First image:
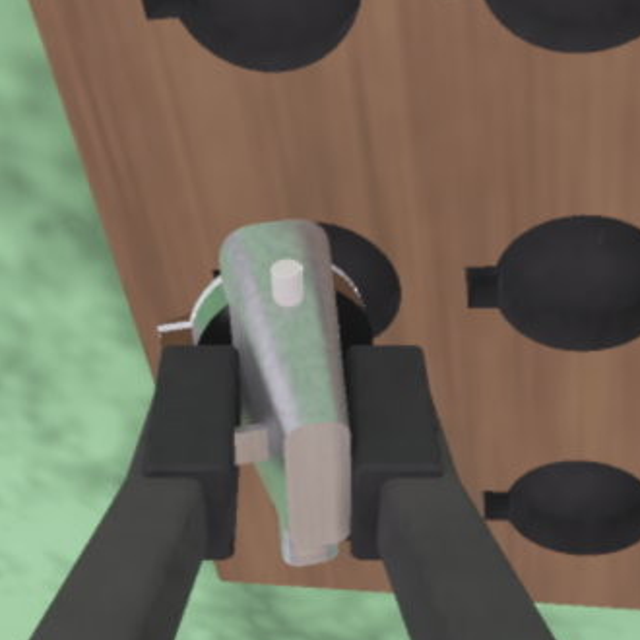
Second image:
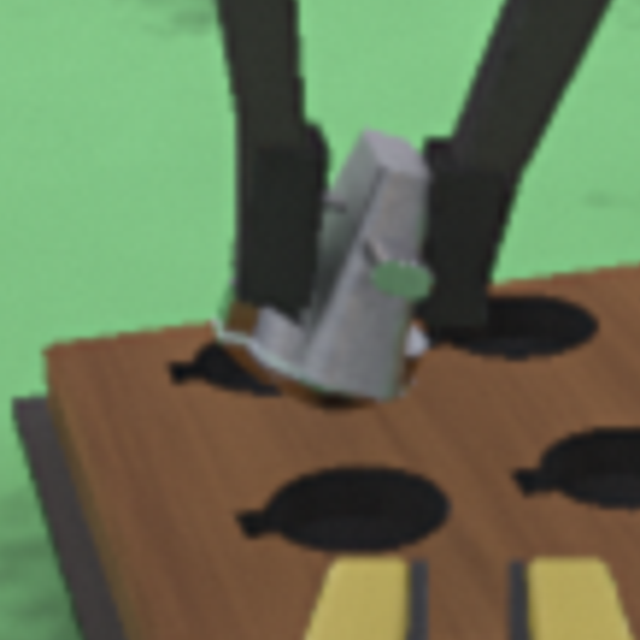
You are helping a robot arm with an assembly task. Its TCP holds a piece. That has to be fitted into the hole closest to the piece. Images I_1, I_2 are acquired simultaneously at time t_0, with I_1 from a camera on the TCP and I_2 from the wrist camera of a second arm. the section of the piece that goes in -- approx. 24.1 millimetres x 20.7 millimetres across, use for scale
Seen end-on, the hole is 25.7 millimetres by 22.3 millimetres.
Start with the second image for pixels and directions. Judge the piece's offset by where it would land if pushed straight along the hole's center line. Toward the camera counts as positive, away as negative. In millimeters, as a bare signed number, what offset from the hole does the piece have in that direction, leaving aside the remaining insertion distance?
-6.4

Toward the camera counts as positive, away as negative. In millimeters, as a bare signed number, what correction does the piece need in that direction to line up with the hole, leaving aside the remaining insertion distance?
6.4

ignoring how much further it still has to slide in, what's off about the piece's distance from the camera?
it's too far

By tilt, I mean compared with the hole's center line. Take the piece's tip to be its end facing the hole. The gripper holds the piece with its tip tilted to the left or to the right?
The tip is tilted to the left.

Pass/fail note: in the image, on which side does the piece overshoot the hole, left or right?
Left

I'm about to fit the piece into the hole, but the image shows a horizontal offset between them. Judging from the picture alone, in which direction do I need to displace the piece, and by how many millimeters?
Right, 4.5 mm.

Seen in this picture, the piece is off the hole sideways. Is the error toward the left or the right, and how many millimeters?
Toward the left, 4.5 mm

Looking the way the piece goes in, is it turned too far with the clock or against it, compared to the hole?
With it

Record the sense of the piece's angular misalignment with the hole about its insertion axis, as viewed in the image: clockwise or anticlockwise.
clockwise

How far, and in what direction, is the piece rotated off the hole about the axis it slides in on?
7 degrees clockwise

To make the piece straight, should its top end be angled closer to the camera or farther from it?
It should be angled closer to the camera.

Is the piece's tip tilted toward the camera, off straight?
Yes.

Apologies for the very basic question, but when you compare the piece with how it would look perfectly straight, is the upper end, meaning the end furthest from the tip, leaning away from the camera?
Yes
